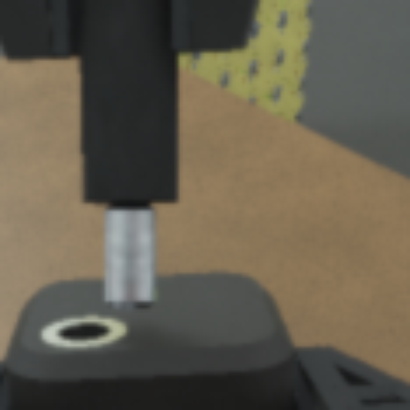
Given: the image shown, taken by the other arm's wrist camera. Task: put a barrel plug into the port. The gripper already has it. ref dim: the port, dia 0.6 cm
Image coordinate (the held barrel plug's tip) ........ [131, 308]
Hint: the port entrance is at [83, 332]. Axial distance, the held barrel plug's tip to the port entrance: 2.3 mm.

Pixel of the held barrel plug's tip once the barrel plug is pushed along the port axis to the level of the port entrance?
[132, 327]
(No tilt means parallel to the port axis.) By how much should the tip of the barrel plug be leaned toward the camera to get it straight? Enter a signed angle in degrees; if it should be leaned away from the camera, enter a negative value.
-14.1°
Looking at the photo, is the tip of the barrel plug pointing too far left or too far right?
It's pointing too far left.
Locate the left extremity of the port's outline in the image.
[56, 333]
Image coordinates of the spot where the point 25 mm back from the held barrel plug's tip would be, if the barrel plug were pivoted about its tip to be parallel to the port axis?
[117, 56]
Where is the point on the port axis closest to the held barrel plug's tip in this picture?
[82, 312]
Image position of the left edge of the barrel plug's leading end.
[113, 308]
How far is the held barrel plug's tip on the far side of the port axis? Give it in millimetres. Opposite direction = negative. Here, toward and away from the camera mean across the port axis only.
0.3
